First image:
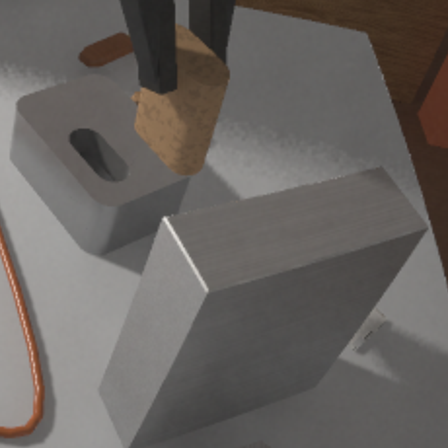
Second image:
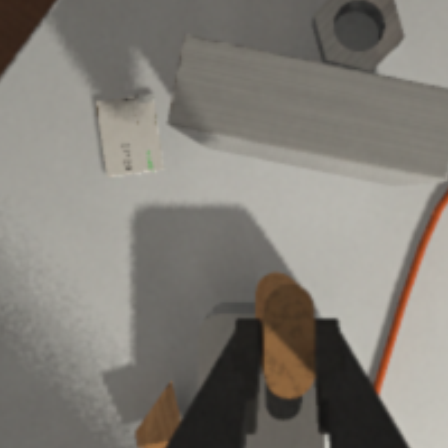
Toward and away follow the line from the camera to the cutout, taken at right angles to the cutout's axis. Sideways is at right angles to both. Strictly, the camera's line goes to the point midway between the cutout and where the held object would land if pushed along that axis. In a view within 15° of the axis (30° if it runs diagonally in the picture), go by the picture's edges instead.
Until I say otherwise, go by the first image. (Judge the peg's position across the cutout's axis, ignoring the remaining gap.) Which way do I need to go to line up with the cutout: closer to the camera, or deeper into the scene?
Deeper into the scene.
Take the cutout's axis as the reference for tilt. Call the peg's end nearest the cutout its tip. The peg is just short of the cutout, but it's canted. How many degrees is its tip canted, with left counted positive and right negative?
-2°
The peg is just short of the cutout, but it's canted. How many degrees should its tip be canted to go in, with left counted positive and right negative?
+2°
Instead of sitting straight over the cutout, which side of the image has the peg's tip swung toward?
Right
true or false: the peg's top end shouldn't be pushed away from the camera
false
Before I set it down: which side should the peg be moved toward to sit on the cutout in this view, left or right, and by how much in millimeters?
Left, 23.8 millimeters
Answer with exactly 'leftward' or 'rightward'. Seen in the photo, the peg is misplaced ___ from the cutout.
rightward
